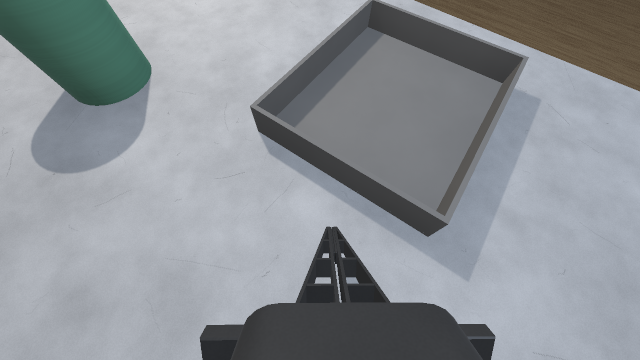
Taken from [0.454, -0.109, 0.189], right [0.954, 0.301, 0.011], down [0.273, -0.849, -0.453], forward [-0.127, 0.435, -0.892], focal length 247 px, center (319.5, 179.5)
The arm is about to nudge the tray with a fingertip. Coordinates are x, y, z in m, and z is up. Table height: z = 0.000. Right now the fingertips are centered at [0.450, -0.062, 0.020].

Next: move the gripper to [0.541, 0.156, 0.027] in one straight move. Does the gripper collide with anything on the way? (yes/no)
yes
